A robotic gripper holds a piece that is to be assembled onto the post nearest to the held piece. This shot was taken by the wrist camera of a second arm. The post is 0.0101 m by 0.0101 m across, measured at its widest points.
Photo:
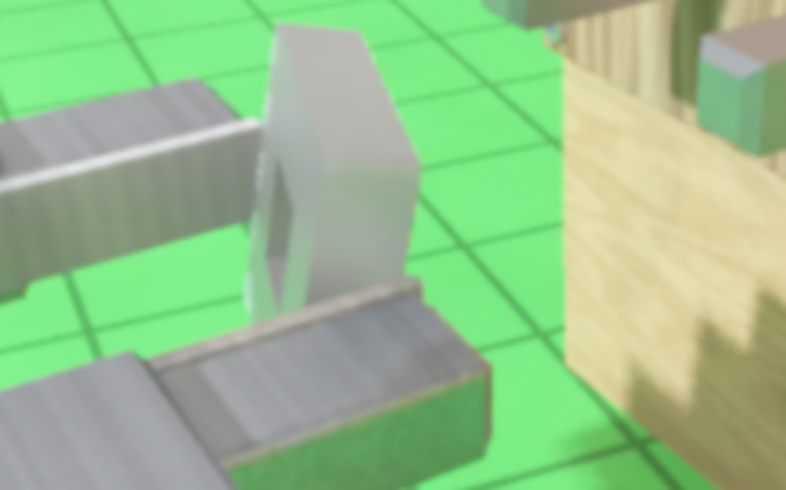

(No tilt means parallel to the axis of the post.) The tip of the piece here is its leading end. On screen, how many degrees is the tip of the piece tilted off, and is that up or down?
19°, down
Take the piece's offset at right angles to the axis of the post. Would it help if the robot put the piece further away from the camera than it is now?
No
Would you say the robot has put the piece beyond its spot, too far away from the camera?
Yes
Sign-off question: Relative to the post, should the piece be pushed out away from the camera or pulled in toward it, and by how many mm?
In toward the camera, 1.8 mm
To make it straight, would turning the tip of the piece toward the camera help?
No
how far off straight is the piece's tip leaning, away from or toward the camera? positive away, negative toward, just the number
-8°
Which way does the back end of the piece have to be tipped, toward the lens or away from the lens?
Toward the lens
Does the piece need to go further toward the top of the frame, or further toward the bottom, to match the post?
Further toward the top
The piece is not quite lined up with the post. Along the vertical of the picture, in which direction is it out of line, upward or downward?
Downward
